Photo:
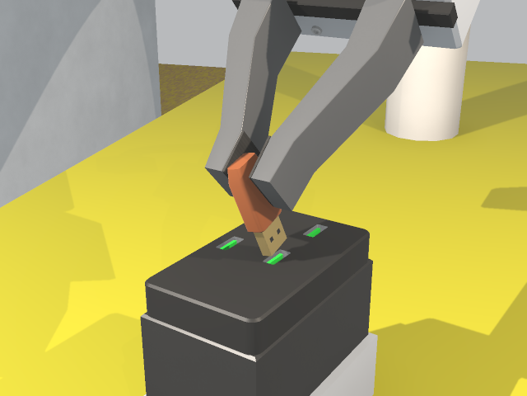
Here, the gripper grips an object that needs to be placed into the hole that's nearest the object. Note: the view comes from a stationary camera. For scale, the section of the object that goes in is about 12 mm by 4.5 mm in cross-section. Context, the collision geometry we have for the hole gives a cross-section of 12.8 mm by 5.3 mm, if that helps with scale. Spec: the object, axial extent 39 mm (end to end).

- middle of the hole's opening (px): [276, 256]
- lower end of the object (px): [275, 247]
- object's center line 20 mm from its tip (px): [258, 203]
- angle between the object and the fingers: 63°
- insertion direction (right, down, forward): [0.00, 0.93, 0.37]
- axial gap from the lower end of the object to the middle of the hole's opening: 4.3 mm
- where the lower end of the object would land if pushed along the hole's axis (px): [275, 257]

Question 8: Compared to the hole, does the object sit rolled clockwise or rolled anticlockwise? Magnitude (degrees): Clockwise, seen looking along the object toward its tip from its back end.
0°

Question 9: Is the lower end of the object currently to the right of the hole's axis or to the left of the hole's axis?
left

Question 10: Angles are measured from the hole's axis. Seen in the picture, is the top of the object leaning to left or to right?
left

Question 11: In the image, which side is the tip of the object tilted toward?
Right

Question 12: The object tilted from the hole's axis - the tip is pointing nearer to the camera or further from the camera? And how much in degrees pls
7° further

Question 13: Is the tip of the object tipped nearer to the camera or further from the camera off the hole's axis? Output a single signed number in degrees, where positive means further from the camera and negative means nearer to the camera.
+7
